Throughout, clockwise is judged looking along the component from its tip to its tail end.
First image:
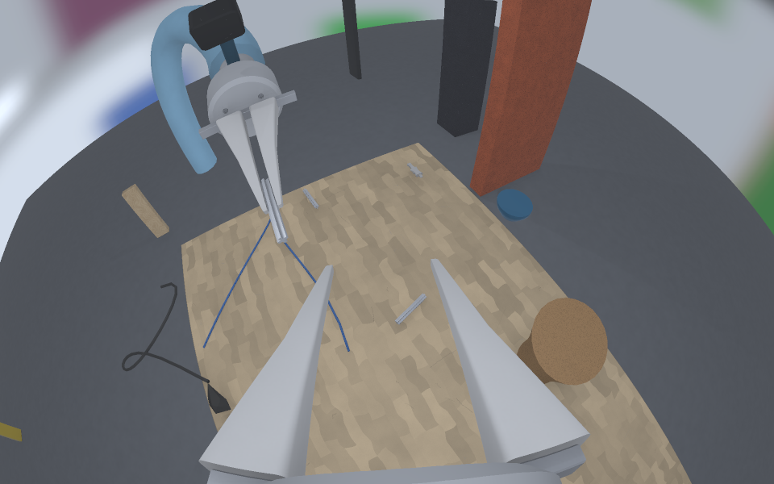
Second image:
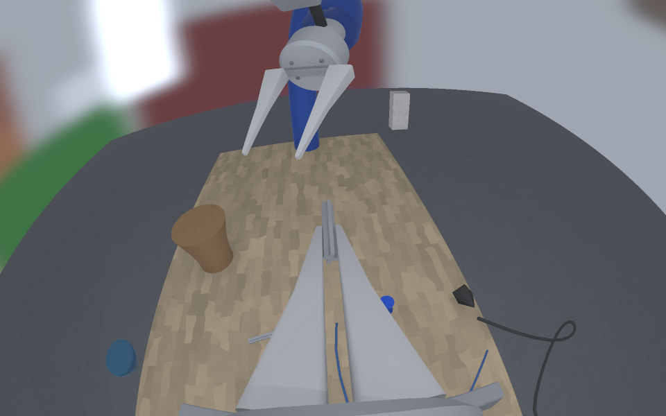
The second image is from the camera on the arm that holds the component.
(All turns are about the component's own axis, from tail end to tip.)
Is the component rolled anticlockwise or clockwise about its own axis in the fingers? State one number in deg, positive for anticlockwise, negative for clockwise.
+18.9
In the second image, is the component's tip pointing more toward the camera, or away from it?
Away
